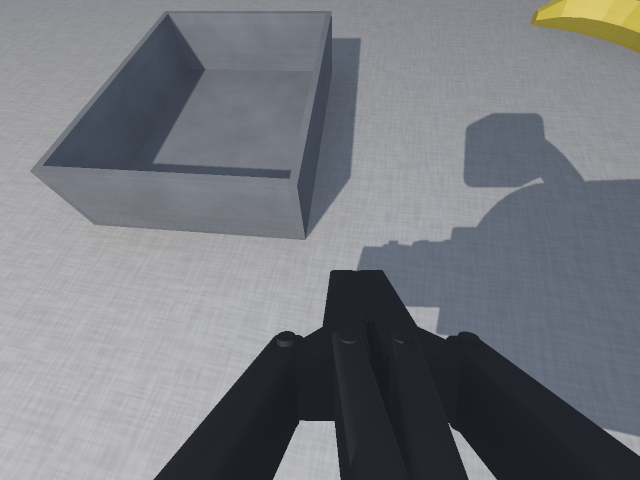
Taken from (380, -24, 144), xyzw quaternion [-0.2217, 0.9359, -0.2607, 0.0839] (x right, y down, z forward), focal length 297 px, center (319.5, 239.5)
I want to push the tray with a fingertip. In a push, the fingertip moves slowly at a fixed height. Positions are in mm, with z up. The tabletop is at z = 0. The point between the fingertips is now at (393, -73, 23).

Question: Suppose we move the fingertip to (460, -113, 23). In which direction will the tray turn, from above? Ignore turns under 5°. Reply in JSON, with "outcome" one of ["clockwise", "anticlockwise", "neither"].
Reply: {"outcome": "neither"}
